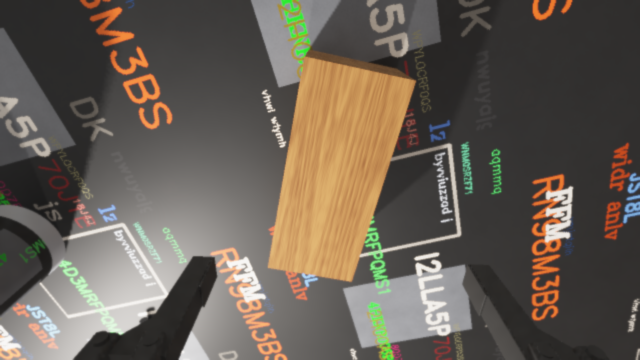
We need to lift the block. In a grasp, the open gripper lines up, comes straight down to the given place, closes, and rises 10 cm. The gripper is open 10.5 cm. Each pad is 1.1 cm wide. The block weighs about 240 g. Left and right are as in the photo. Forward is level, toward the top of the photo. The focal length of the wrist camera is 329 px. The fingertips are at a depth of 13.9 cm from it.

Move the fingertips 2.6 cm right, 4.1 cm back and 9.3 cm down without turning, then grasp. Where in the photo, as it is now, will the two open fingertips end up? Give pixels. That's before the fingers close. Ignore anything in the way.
(296, 225) and (440, 230)

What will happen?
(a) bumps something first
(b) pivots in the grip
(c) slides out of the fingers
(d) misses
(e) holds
a
